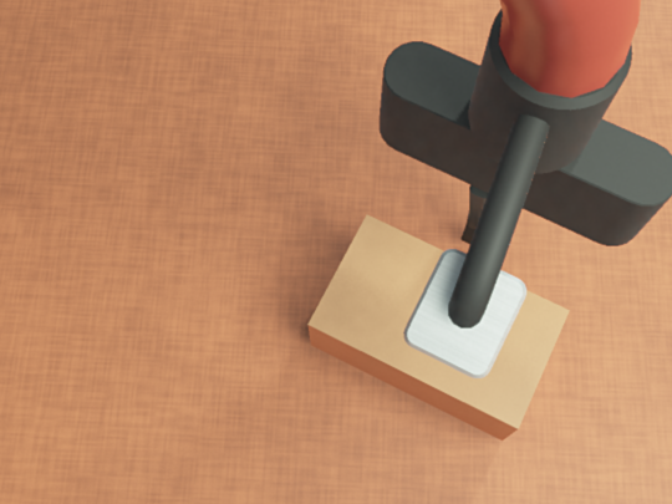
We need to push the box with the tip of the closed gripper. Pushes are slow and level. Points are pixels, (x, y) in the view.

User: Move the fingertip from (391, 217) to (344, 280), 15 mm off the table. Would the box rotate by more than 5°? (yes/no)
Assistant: yes
